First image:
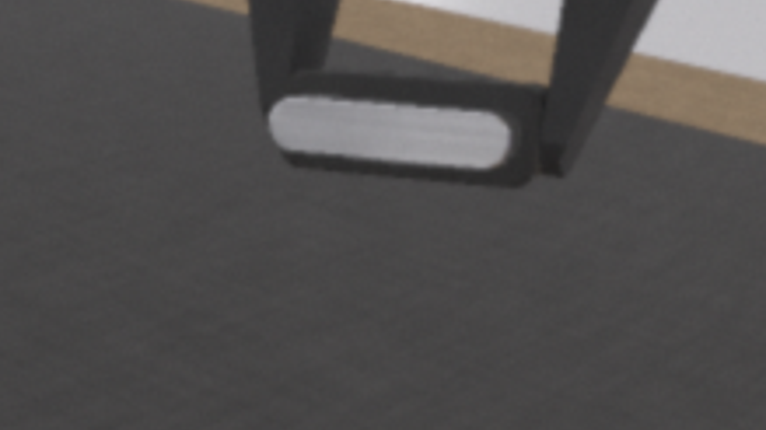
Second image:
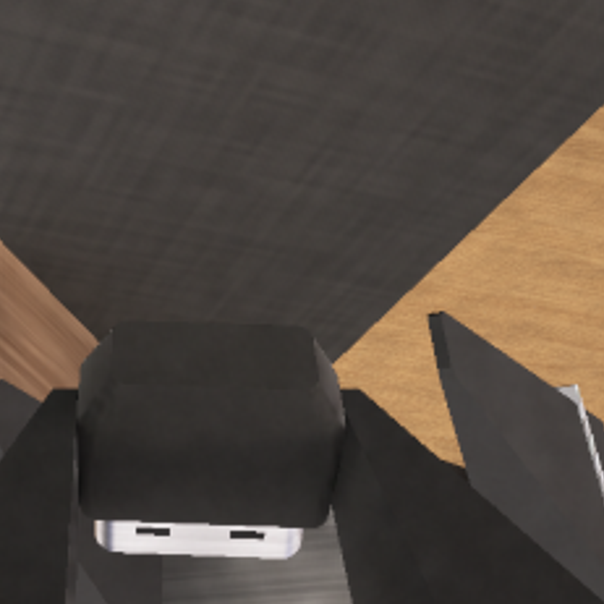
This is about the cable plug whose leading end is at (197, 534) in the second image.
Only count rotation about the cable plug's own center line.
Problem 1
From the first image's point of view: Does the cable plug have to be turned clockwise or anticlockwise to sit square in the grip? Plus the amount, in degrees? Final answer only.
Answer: 2° clockwise

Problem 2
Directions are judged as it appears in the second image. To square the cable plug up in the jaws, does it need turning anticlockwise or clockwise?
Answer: anticlockwise
